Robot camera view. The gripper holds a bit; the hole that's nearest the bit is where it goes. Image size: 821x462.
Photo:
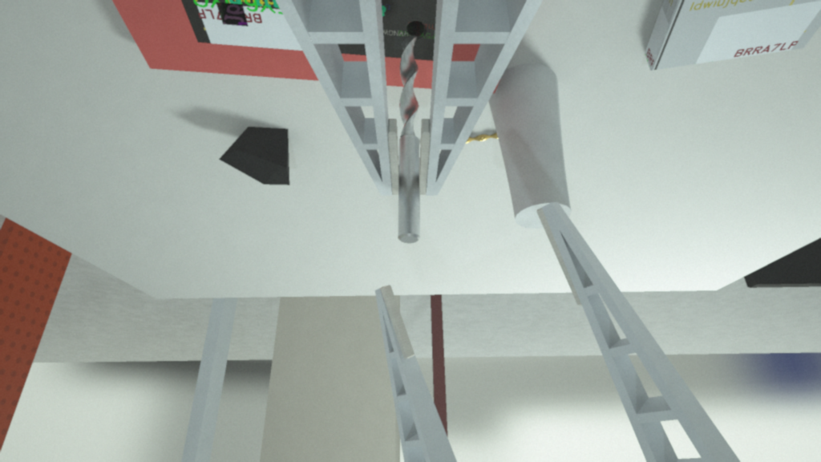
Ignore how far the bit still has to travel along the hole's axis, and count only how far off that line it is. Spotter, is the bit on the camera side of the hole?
Yes

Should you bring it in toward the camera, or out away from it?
Out away from it

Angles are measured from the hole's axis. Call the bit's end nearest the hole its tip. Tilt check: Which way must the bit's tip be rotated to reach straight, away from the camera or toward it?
The tip must be rotated 2° away from the camera.

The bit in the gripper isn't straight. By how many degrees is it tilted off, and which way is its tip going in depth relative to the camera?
2°, tip toward the camera

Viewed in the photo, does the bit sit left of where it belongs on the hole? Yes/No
Yes

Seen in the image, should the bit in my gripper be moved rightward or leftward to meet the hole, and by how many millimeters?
Rightward, 3 mm

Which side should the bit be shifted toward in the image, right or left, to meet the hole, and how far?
Right, 3 mm
